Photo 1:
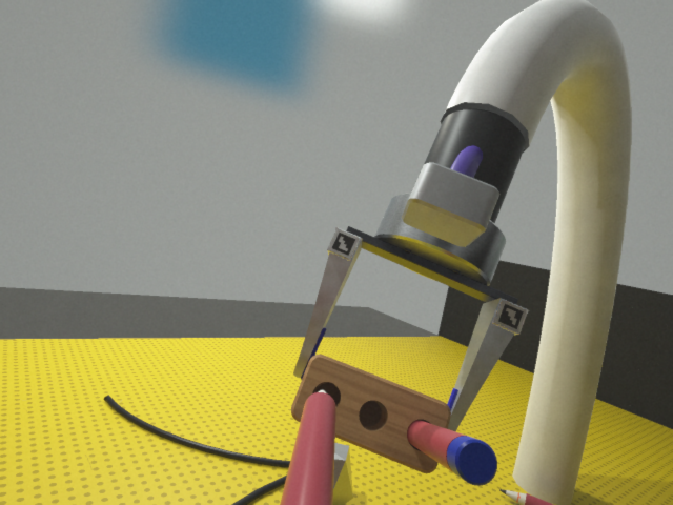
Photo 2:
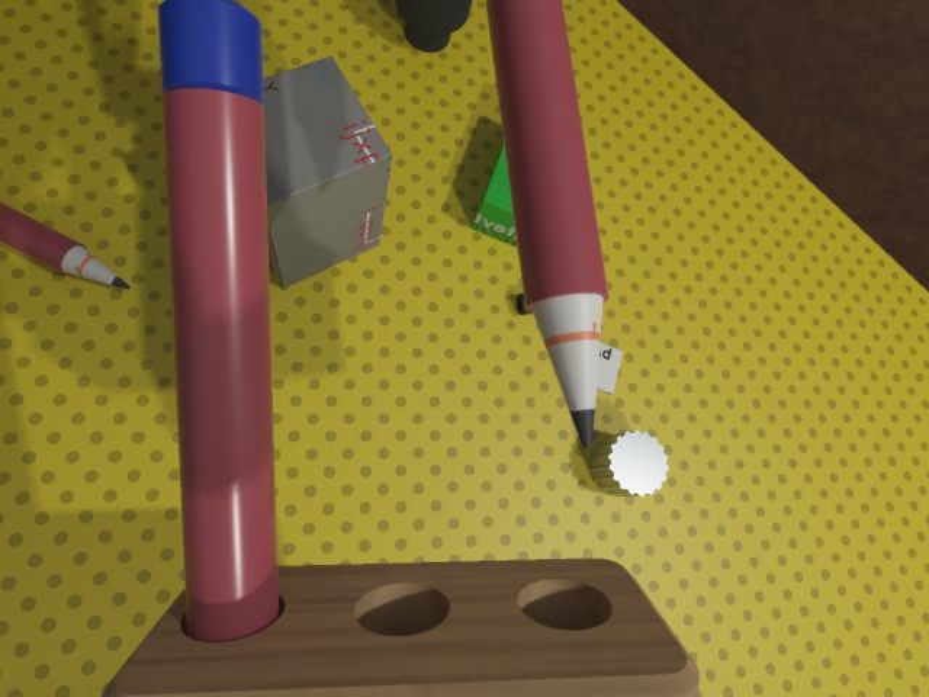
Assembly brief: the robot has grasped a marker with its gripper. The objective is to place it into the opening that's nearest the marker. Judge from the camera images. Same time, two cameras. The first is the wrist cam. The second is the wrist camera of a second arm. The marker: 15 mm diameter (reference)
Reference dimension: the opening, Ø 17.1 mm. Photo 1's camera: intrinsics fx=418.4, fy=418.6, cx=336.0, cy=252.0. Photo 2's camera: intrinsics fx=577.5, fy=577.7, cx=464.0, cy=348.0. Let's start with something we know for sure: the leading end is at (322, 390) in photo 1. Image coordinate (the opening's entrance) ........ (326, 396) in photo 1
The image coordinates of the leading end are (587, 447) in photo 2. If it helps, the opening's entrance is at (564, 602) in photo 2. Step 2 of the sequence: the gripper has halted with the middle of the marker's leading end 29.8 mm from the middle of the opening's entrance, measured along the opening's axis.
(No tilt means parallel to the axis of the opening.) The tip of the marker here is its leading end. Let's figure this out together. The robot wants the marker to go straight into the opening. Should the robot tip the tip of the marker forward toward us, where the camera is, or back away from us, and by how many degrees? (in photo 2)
Back away from us, 15 degrees.
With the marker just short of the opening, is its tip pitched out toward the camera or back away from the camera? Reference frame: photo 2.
Out toward the camera
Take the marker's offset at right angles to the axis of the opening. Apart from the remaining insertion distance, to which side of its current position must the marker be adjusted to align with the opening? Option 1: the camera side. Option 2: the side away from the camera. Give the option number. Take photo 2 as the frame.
2
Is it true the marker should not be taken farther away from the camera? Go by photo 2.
No
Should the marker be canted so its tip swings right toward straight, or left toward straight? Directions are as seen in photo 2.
Left
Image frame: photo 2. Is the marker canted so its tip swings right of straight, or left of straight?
Right
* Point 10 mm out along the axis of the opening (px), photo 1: (326, 397)
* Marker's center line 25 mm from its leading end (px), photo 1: (320, 407)
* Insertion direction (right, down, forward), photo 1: [0.00, 0.32, 0.95]
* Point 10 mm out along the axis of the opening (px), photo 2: (565, 550)
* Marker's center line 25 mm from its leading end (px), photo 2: (567, 308)
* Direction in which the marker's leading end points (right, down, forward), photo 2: [0.11, 0.98, -0.18]
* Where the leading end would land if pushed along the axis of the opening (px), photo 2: (582, 610)
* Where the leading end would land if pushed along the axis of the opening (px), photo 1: (323, 390)
